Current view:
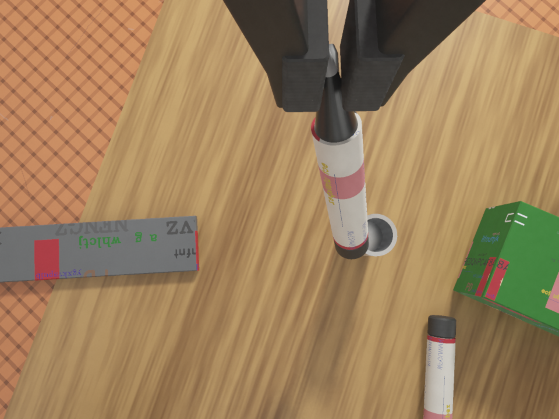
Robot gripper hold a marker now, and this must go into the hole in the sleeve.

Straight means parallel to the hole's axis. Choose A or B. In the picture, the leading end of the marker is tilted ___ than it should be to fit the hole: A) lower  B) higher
A
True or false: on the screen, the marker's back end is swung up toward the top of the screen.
True
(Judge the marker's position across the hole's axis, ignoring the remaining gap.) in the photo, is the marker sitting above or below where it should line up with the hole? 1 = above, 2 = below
2
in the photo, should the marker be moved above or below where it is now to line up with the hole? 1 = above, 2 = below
1
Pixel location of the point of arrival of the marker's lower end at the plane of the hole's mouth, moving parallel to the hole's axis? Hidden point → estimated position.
x=349, y=245
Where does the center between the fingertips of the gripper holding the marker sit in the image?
x=330, y=76
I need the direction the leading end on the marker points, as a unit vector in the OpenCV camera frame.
[0.19, 0.51, 0.84]
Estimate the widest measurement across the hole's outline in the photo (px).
34 px
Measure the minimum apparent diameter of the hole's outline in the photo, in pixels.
33 px
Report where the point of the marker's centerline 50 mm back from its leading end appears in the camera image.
x=343, y=185
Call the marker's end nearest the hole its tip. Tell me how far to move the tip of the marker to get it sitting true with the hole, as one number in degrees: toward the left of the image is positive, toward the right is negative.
11°
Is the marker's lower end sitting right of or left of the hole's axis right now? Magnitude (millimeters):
left, 13 mm
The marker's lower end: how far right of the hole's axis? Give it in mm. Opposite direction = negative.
-13
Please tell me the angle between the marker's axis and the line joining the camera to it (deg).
26 degrees
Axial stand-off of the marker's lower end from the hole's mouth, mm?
Unclear when looking along the axis: probably 0 to 12 mm. A side view would settle it.
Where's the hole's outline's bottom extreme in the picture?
x=376, y=252
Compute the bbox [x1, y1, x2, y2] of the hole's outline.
[359, 218, 392, 251]
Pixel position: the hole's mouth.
x=375, y=234
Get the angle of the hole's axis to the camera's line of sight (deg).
12 degrees
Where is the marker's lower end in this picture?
x=351, y=244
